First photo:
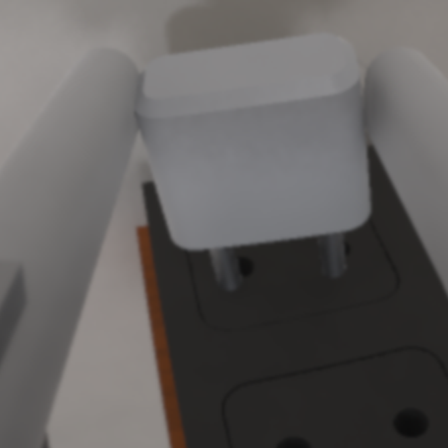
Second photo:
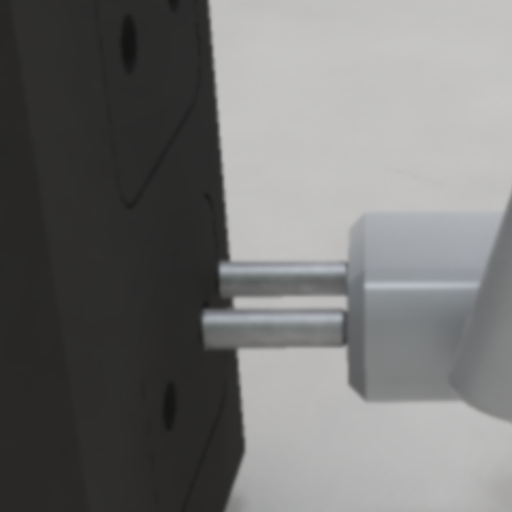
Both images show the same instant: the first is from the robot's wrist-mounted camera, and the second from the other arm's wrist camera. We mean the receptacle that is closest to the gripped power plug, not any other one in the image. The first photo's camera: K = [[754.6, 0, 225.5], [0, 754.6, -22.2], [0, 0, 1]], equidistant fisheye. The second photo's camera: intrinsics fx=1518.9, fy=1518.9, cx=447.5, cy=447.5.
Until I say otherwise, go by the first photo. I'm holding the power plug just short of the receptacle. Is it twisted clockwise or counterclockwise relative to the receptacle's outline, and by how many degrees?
Clockwise, 11 degrees.
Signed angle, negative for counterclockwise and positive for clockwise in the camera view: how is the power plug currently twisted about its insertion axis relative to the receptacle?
11°
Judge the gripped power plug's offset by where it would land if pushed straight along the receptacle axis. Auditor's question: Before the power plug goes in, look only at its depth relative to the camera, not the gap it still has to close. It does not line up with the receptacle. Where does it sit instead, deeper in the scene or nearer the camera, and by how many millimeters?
Nearer the camera, 7.1 mm
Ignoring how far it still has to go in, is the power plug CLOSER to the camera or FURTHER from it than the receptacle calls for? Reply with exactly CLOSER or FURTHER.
CLOSER
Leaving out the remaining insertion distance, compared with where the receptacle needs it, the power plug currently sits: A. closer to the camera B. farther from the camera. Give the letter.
A
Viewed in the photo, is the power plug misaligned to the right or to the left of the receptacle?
Left
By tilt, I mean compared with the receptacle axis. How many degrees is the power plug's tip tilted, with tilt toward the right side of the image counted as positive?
7°
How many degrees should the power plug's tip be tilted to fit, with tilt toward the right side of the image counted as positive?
-7°
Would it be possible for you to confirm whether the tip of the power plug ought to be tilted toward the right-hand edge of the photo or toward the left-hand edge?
It ought to be tilted toward the left-hand edge.
